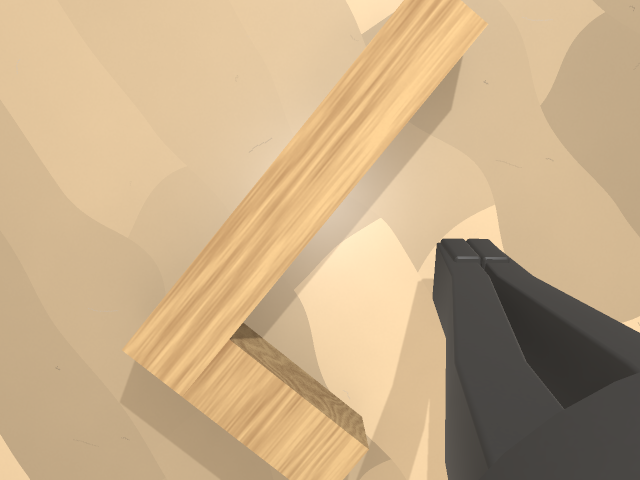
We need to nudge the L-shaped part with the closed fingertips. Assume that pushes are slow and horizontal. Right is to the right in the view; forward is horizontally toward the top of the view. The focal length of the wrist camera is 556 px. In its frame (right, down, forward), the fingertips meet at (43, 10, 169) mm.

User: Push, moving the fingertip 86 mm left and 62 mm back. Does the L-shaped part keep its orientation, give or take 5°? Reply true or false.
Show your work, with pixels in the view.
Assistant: The push goes from (462, 271) to (183, 467).
In the view, it goes mostly left.
The center of mass is at (295, 252).
The push's line passes below the center of mass.
Pushing left, below the center of mass, turns it clockwise.
Answer: false

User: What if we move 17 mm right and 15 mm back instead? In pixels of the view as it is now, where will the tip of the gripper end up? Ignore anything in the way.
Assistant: (517, 319)

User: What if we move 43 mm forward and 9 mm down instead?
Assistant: (457, 132)
